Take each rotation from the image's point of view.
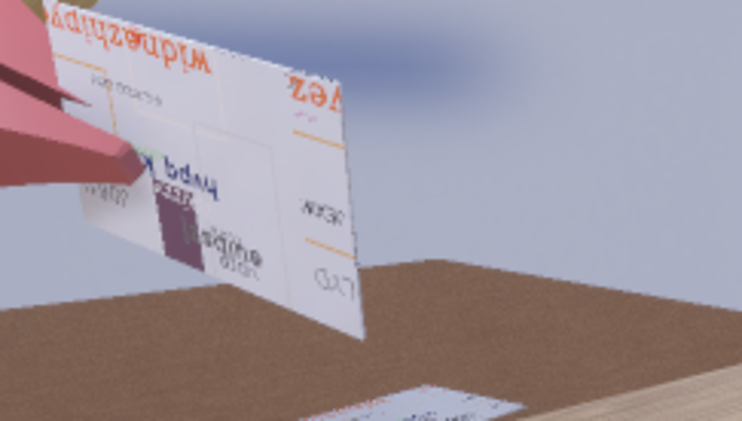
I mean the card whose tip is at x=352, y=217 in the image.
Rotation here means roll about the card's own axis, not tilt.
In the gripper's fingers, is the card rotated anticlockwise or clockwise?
clockwise
